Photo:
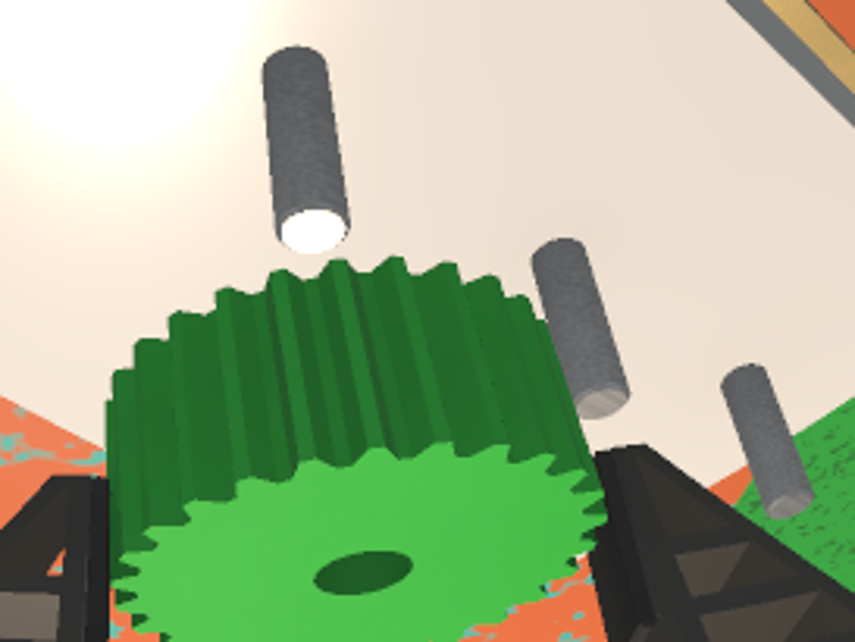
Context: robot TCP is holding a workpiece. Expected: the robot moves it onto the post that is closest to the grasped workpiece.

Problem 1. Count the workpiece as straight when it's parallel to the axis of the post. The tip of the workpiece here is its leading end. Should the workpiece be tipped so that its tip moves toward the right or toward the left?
Its tip should move toward the right.

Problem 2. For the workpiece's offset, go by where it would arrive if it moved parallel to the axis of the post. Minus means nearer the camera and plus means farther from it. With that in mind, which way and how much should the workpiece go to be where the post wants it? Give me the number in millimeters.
+0.8 mm
